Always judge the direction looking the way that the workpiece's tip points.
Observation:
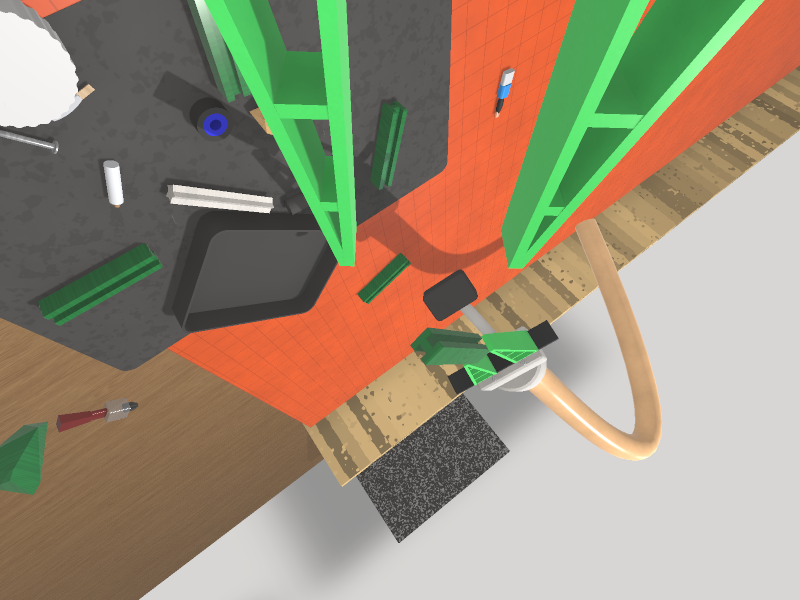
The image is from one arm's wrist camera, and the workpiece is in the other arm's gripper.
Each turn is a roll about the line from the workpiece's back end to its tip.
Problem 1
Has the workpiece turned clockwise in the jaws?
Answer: yes
